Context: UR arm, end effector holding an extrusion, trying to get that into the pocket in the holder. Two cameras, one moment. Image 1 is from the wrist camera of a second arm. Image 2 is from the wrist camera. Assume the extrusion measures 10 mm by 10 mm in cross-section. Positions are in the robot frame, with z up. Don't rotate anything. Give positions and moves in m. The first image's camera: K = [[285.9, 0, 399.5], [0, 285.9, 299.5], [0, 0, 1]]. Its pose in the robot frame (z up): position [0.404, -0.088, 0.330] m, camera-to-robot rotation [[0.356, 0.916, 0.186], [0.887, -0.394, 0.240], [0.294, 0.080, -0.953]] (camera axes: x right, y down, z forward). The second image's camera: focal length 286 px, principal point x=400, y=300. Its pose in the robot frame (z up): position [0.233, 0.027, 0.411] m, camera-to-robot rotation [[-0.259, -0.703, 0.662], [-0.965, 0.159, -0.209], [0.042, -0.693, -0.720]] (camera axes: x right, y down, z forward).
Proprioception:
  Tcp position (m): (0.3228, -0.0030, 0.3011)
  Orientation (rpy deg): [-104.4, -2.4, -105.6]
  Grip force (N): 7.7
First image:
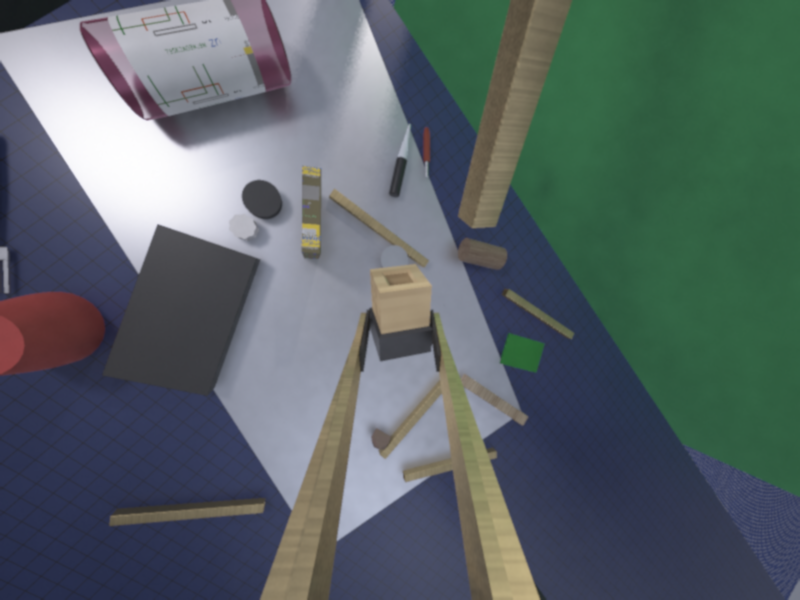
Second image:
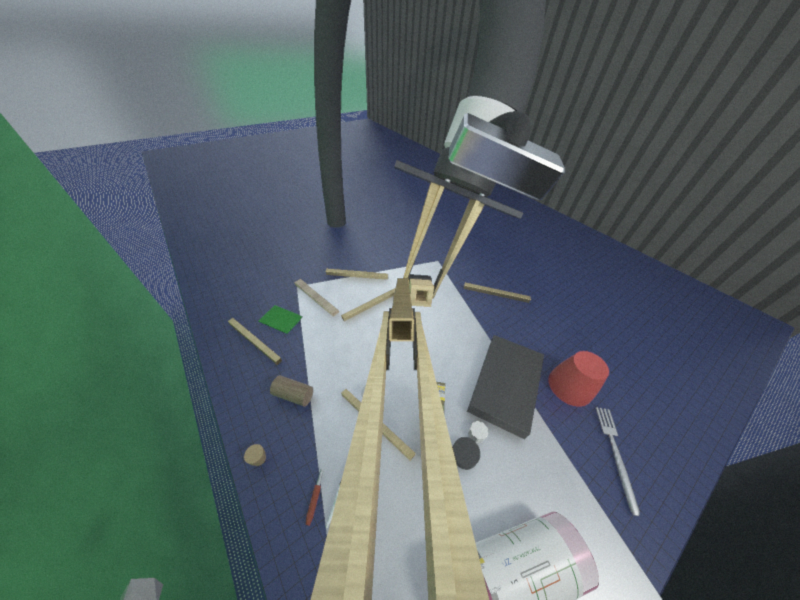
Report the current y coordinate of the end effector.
-0.0030

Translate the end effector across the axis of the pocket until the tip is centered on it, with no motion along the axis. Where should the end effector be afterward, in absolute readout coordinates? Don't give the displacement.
(0.3087, -0.0212, 0.2817)

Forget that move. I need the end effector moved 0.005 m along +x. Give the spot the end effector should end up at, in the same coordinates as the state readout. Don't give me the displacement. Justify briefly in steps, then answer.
Now at (0.3228, -0.0030, 0.3011)
Move by (0.0050, 0.0000, 0.0000)
x: 0.3228 + 0.0050 = 0.3278
y: -0.0030 + 0.0000 = -0.0030
z: 0.3011 + 0.0000 = 0.3011
So: (0.3278, -0.0030, 0.3011)
